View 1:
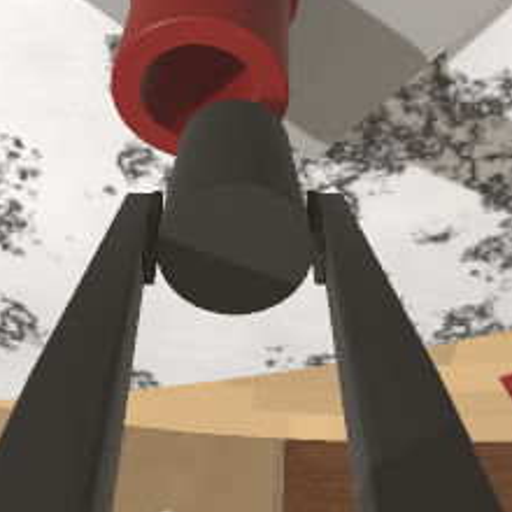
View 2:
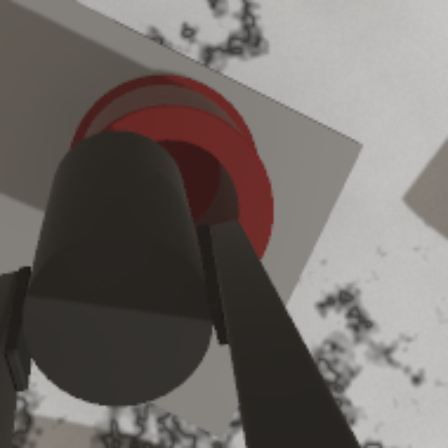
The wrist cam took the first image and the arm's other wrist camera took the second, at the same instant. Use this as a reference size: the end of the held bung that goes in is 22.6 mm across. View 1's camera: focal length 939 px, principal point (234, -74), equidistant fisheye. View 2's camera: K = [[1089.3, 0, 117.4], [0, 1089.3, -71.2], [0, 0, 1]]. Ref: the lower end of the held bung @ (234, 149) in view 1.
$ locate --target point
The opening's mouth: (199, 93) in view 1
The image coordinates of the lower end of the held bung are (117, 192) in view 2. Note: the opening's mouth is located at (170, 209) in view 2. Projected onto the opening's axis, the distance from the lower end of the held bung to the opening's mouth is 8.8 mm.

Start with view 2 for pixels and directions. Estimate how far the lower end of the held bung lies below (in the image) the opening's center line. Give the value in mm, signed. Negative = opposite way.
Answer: -4.4
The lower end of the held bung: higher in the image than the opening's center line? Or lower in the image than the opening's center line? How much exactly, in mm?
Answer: Higher, 4.4 mm
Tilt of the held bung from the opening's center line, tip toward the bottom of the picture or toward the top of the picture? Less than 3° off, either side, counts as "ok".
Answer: Up
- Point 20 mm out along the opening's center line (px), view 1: (189, 161)
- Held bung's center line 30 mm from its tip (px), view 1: (234, 229)
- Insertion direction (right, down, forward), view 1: [0.05, -0.44, 0.89]
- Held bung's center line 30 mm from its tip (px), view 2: (117, 292)
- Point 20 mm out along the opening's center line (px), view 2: (175, 236)
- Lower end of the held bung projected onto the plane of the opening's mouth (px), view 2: (118, 182)
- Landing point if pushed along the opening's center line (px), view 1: (237, 120)
